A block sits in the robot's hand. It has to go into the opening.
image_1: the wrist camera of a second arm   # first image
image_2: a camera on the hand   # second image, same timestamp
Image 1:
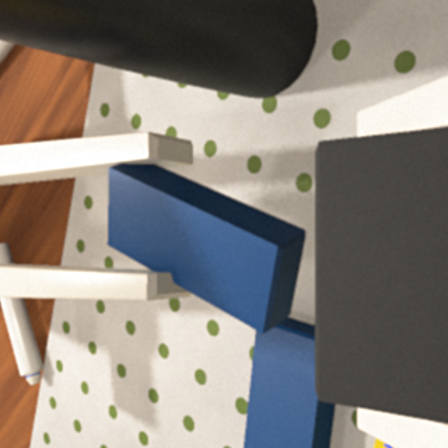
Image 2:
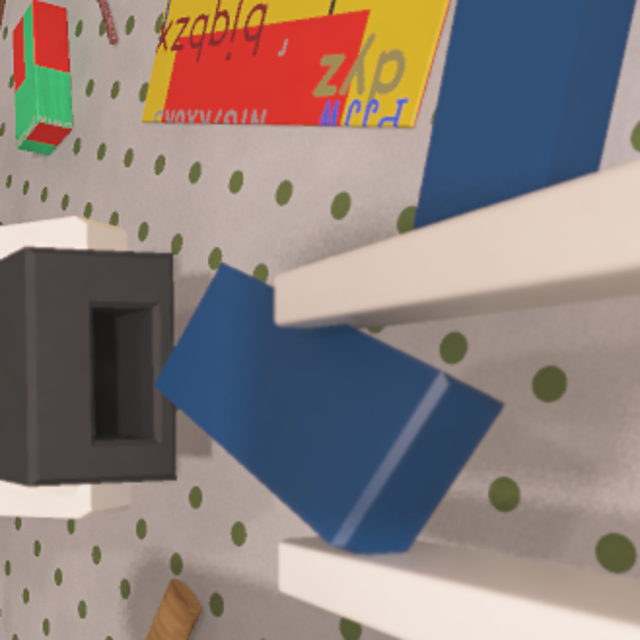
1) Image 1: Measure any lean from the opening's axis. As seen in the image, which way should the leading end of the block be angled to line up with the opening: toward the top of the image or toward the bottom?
top
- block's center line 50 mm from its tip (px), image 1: [131, 205]

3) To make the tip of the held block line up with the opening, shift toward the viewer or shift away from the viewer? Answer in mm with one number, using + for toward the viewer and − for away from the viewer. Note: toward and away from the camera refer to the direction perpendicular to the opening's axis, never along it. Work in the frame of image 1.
6.4
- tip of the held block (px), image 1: [287, 284]
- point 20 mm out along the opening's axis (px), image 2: [179, 368]
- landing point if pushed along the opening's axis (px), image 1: [372, 288]
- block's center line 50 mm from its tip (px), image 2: [398, 462]

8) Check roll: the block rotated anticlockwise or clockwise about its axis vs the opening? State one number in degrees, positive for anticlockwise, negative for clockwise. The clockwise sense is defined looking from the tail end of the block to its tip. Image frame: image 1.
-21

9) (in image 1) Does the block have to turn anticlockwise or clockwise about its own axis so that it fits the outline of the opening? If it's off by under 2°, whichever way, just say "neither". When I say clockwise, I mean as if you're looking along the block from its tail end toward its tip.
anticlockwise

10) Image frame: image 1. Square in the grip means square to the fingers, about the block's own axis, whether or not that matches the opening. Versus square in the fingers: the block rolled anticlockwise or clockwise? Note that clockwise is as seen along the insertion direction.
clockwise
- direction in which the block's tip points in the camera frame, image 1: [0.74, 0.37, -0.56]
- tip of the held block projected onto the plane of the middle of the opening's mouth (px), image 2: [154, 343]
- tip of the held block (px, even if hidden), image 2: [209, 334]
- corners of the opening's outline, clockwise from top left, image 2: [94, 306], [154, 308], [156, 439], [96, 440]

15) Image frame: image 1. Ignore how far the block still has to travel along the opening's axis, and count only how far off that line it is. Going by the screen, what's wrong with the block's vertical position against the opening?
It's low

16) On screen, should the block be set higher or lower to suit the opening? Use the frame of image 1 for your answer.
higher
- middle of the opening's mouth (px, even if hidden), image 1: [359, 260]

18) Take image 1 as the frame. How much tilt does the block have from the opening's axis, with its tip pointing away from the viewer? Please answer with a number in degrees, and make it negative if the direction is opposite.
5

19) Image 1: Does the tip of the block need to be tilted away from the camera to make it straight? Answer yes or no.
no
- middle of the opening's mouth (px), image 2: [126, 373]
